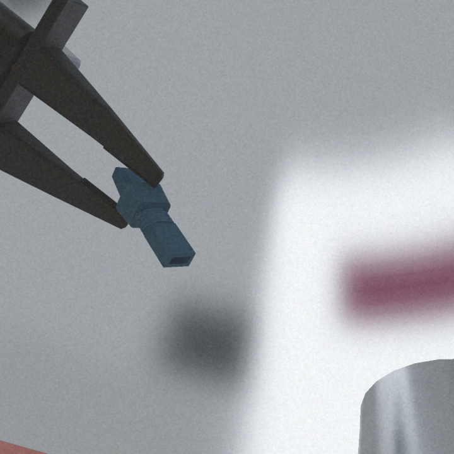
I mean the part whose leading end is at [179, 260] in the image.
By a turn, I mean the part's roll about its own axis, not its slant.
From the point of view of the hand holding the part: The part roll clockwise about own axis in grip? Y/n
yes

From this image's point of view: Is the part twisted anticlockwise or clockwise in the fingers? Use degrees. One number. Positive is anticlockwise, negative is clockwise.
15

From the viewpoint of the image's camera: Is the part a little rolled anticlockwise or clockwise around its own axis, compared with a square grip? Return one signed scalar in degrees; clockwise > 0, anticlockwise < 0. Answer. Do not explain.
-15

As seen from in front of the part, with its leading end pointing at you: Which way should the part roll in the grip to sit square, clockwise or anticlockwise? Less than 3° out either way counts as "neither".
clockwise
